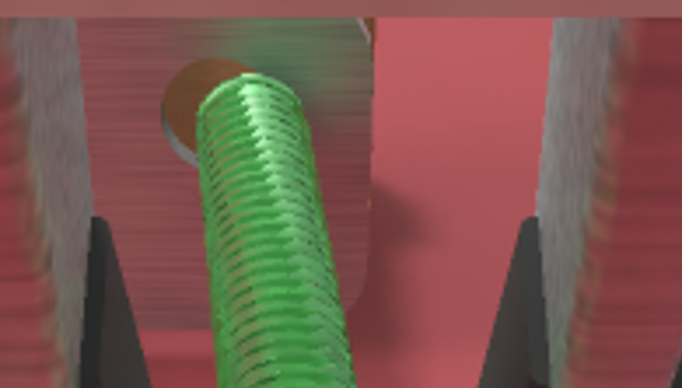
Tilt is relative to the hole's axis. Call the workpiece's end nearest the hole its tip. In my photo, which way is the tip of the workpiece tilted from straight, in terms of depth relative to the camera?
Toward the camera

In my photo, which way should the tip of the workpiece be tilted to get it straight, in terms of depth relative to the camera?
Away from the camera

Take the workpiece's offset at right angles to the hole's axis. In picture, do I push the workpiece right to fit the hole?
No

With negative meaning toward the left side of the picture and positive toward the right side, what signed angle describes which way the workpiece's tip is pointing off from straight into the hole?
-7°

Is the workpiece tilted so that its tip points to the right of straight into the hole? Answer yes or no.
no
